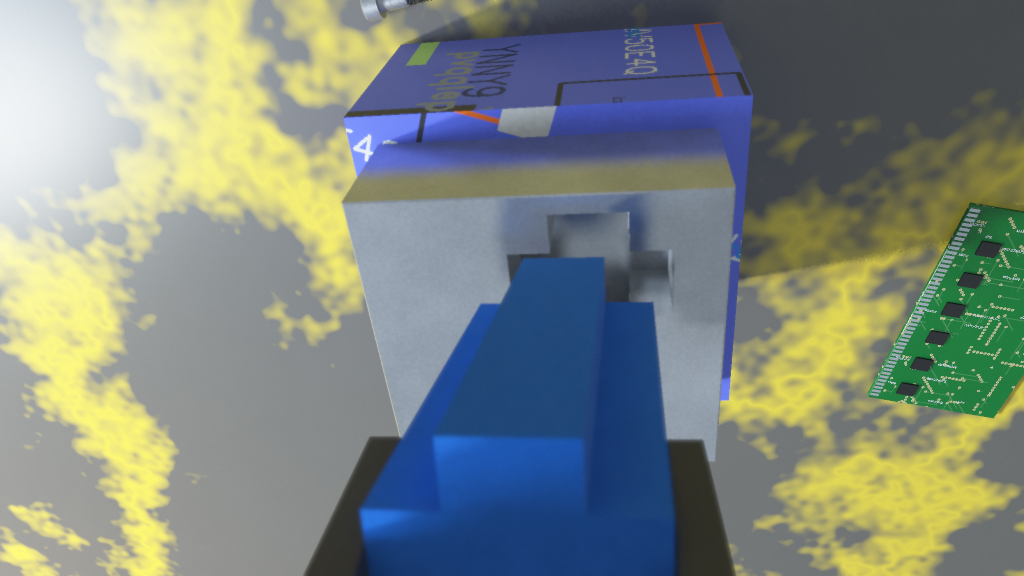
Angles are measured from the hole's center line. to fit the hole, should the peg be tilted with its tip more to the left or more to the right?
left
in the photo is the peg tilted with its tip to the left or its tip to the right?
right
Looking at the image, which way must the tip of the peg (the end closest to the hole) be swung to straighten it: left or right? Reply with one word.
left
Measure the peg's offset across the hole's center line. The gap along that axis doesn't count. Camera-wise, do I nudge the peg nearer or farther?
nearer
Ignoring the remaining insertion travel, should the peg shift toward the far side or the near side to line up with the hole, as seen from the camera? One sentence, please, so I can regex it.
It should shift toward the near side.
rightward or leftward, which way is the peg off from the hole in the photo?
leftward
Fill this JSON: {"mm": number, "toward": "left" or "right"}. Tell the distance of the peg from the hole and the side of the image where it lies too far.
{"mm": 4.8, "toward": "left"}
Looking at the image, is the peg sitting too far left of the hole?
Yes
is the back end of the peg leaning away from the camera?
no
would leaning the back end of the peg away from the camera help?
yes
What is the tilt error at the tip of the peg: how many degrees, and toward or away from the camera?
17° away from the camera
